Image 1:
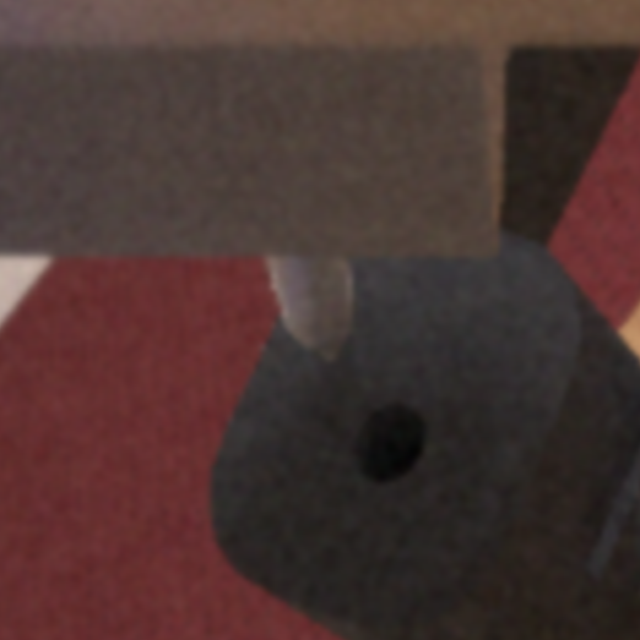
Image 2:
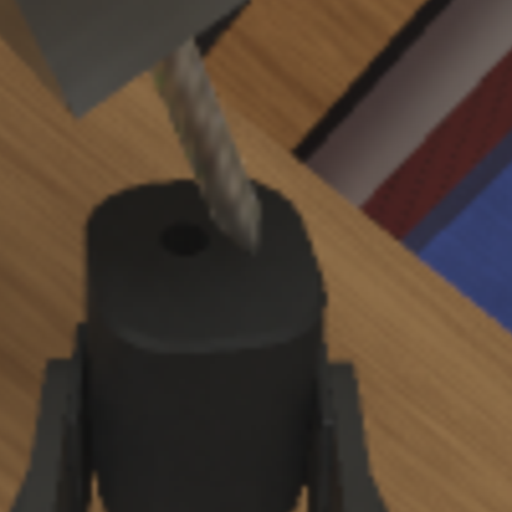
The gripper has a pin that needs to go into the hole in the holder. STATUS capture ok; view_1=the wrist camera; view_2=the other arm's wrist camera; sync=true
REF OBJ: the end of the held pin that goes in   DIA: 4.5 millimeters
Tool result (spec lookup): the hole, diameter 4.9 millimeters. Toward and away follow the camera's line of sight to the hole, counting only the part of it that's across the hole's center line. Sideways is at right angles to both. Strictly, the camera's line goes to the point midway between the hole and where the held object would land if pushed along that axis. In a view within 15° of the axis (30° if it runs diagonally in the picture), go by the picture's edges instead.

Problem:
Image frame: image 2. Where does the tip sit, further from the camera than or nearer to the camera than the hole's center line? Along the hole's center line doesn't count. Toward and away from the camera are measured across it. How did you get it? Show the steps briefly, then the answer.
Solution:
Image 2: tip at (253,254), hole at (184,239)
Image 1: tip at (332,356), hole at (389,442)
Let g be the gap along the axis, d the offset away from image 2's camera, and s the offset to the right in image 2
s ≈ 7.0 mm
In image 2 it looks -1.2 mm out along the axis: 0.74 g + 0.67 d - 0.02 s = -1.2
In image 1 it looks -1.8 mm across the axis (down is positive): 1.0 d + 0.07 s = -1.8
Solving: g = 0.6 mm, d = -2.3 mm
Final answer: Nearer

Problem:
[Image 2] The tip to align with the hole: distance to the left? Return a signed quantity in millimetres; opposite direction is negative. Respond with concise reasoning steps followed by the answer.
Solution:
Tip at (253,254), hole at (184,239)
Gap along the axis ≈ 0.6 mm
Pushed straight in, it lands at (253,259)
Its miss has a component of 70.4 px to the right
Scale that way ≈ 10.13 px/mm
Offset = 70.4 / 10.13 = 6.9 mm
Final answer: 6.9

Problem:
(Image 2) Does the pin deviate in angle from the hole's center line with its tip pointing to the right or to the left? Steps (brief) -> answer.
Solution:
Tip at (253,254)
20 mm back along its center line: (200,127)
If it were straight, that would be at (267,90)
The difference has a component of 64.0 px to the left
At about 11.23 px/mm, that's 64.0 / 11.23 = 5.7 mm
Its rear end leans asin(5.7 / 20) = 17° that way, so its tip points to the right
Final answer: Right

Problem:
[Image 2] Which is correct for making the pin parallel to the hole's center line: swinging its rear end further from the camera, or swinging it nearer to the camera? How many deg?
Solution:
13 degrees further
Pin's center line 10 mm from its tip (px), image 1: (314,285)
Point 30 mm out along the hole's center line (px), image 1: (128,225)
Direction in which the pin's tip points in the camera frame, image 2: [0.31, 0.56, 0.77]
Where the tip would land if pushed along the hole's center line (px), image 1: (336,359)

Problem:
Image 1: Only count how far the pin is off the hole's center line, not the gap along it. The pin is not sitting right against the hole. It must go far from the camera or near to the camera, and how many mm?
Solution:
Near to the camera, by 7.1 mm.

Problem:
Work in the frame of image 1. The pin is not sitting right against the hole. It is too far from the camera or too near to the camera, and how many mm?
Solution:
Too far from the camera, by 7.1 mm.
